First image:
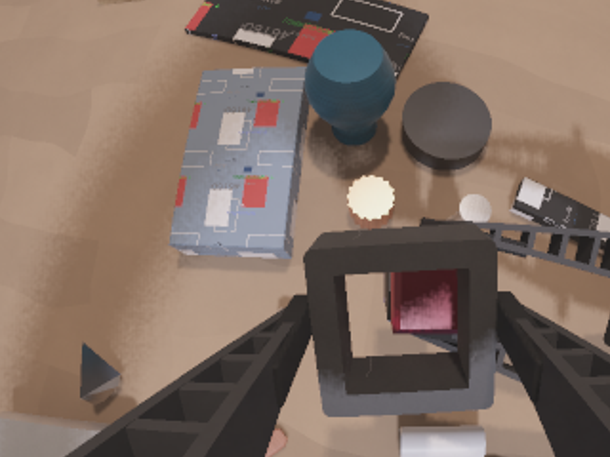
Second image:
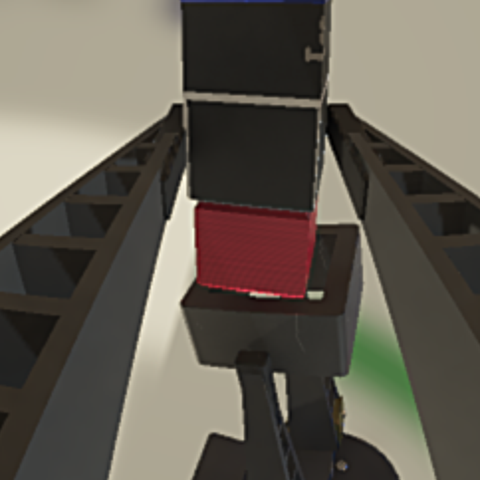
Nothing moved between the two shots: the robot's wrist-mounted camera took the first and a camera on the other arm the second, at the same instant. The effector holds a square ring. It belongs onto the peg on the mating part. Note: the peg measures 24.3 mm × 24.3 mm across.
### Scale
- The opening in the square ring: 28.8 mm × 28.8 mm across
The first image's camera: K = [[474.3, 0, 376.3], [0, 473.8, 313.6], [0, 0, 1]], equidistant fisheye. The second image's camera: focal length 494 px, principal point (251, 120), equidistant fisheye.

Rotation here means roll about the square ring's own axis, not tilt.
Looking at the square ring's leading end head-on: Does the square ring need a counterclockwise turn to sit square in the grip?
yes

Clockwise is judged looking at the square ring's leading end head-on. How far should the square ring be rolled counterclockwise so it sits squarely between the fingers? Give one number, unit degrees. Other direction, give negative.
2

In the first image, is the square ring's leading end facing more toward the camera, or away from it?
away
